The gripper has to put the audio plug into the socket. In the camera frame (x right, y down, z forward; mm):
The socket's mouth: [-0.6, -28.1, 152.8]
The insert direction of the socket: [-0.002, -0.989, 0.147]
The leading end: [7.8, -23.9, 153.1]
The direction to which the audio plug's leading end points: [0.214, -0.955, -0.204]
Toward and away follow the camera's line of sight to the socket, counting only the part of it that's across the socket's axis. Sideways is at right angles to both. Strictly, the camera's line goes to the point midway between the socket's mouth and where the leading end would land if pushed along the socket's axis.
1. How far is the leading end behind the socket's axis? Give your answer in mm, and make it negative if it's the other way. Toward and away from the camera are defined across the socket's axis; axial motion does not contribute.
1.2

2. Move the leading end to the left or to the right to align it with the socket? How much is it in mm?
left, 8.3 mm

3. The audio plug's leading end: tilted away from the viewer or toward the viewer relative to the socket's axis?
toward

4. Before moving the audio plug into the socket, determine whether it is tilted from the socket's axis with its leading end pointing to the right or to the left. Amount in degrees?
right, 13°
